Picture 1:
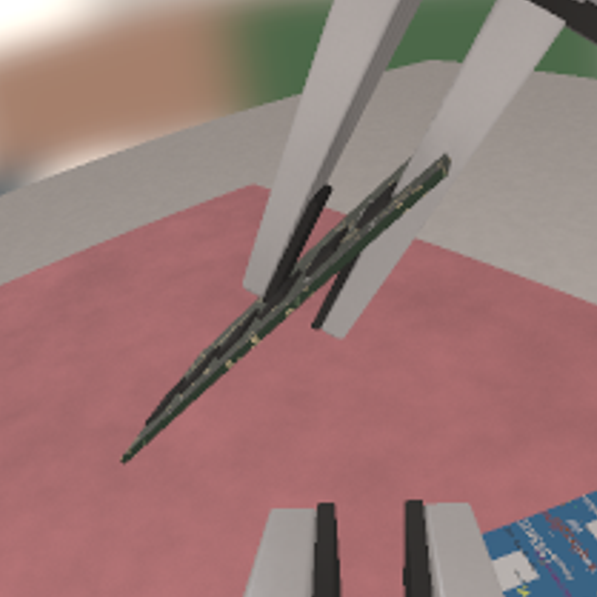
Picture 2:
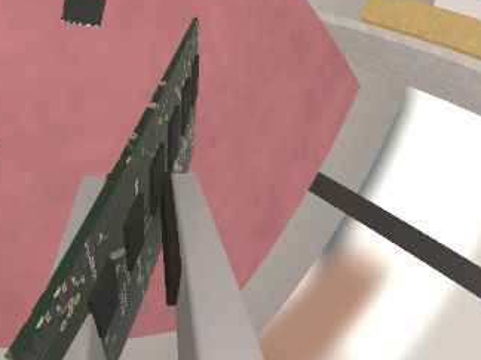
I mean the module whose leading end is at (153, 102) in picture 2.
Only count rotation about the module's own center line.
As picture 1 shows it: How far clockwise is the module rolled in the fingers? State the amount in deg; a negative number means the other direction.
19
